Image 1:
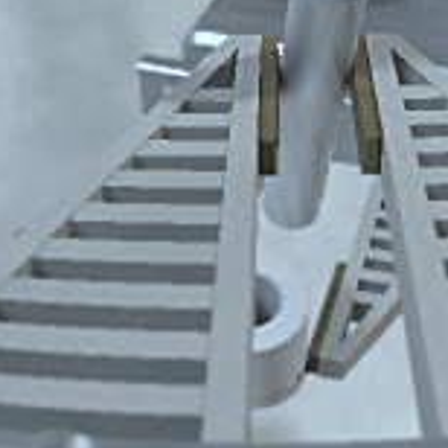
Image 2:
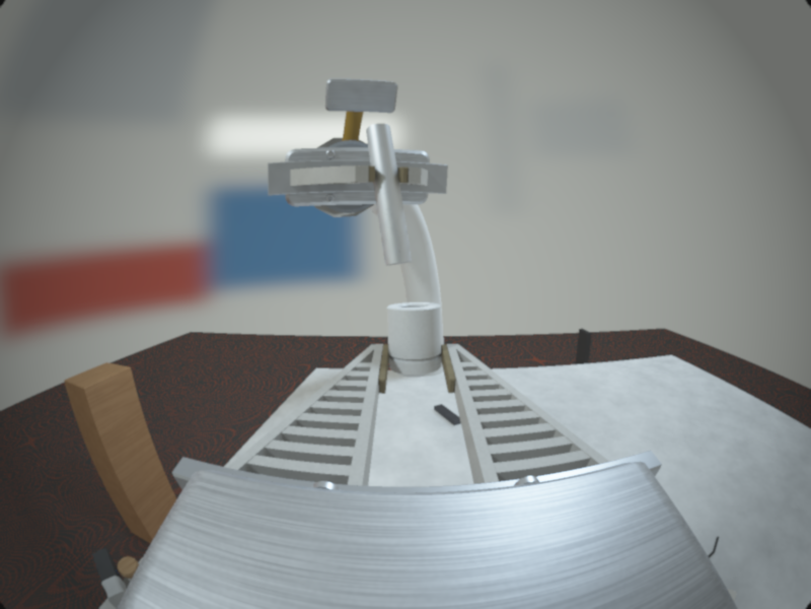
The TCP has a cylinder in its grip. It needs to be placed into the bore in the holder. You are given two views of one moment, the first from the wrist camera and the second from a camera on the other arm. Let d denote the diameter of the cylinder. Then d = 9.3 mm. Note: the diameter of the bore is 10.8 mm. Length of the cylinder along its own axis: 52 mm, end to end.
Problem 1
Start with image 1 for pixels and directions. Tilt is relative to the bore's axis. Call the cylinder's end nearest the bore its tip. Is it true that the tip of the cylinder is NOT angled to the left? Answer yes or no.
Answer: no
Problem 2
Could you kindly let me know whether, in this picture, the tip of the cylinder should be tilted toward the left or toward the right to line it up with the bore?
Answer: The tip should be tilted toward the right.
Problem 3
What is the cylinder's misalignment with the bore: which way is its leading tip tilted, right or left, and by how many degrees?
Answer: Left, 5.4 degrees
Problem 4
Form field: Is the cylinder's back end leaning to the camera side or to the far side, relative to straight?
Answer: The back end leans 4.9° to the camera side.
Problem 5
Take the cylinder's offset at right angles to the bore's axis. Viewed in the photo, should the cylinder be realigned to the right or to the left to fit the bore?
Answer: Left
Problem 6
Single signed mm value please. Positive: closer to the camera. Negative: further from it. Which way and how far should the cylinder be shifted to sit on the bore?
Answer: 7.7
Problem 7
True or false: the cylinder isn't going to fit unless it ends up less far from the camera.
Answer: True
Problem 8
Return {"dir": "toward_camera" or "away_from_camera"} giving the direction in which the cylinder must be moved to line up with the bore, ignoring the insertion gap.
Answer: {"dir": "toward_camera"}
